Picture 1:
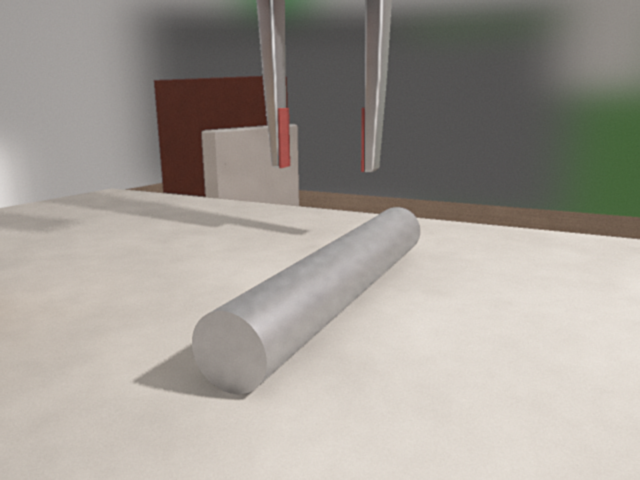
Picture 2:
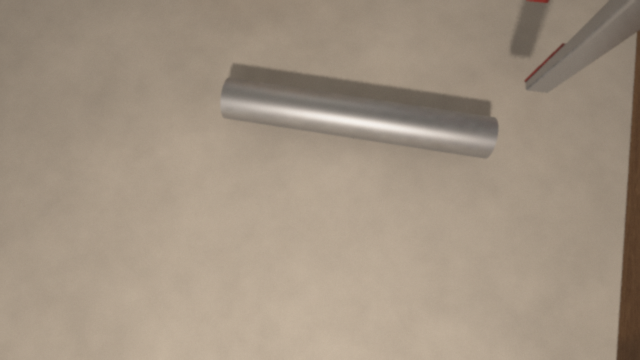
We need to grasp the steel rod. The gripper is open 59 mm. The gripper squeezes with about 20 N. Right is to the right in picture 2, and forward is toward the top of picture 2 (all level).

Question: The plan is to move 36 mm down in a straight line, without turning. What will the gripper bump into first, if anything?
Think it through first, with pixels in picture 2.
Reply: Path of the gripper's tip: (536, 40) to (510, 69)
Height above the table: 51 mm to 14 mm
Nothing is in the way.
Answer: Nothing
